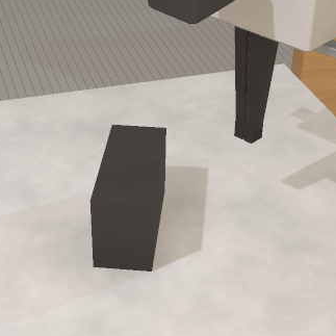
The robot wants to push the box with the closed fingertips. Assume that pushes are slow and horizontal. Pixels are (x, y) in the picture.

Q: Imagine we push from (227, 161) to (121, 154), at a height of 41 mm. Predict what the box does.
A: It slides, and turns counterclockwise by about 35° (seen from above).
